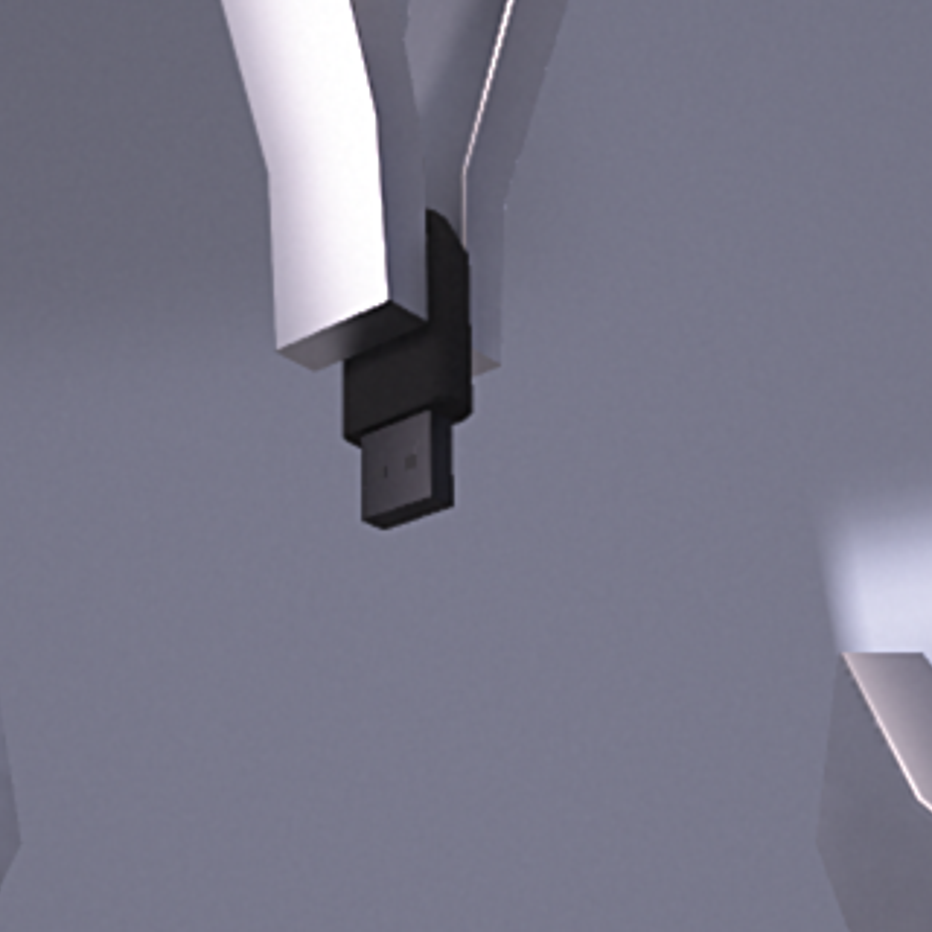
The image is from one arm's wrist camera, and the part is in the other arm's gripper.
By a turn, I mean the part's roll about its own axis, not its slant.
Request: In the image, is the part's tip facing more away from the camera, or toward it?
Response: toward
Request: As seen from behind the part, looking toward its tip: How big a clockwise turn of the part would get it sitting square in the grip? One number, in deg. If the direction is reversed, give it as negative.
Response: 0.0
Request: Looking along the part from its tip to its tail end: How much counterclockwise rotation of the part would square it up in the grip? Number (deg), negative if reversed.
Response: 0.0
